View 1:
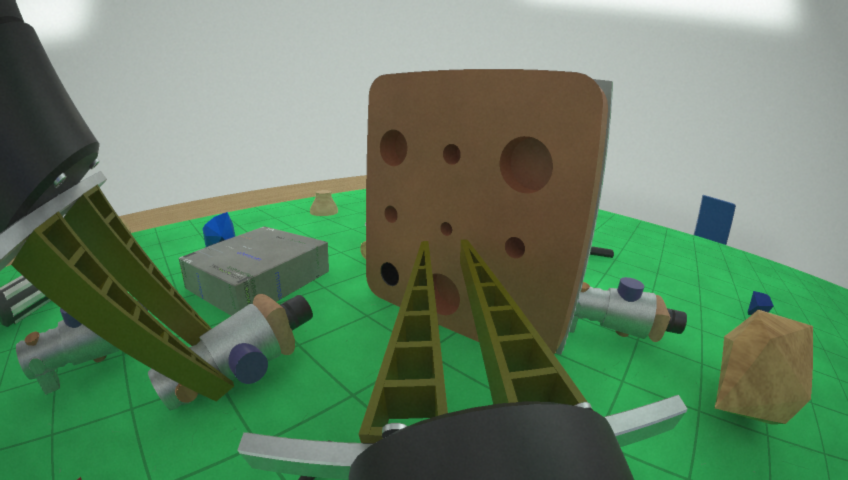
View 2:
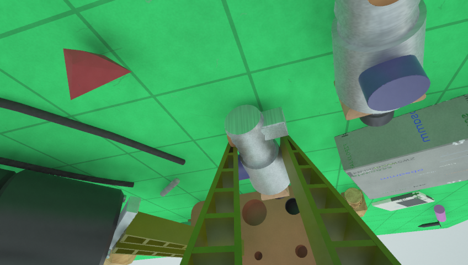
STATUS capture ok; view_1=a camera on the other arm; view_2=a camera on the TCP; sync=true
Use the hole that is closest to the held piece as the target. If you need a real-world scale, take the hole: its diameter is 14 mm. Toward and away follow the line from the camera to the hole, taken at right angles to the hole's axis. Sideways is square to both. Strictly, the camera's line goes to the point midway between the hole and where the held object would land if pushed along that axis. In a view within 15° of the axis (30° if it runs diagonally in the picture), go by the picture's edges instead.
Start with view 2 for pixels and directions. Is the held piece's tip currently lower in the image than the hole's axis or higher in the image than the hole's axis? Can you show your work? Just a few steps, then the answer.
Tip at [279, 190], hole at [293, 206]
Gap along the axis ≈ 59.6 mm
Pushed straight in, it lands at [294, 209]
Its miss has a component of 3.1 px toward the bottom of the picture
Scale that way ≈ 1.16 px/mm
Offset = 3.1 / 1.16 = 2.7 mm
Final answer: Lower
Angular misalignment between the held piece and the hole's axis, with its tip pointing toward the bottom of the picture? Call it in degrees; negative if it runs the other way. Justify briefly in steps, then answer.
Tip at [279, 190]
50 mm back along its center line: [259, 152]
If it were straight, that would be at [258, 165]
The difference has a component of 13.1 px toward the top of the picture
At about 1.71 px/mm, that's 13.1 / 1.71 = 7.7 mm
Its tail end leans asin(7.7 / 50) = 9° that way, so its tip points toward the bottom of the picture
Final answer: 9
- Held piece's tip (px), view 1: [305, 306]
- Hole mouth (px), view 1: [389, 274]
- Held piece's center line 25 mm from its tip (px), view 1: [261, 332]
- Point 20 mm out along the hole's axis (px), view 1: [364, 285]
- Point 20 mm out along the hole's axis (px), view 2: [289, 200]
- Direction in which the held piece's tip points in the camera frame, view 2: [0.34, 0.59, 0.74]
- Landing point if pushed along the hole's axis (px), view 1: [389, 270]
